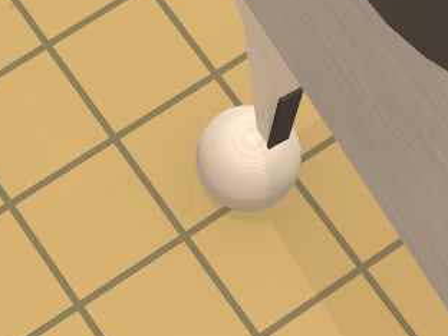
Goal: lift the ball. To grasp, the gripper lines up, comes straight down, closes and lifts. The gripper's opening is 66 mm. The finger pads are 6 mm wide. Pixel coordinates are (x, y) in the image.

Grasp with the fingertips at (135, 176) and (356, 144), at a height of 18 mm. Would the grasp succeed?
Yes.
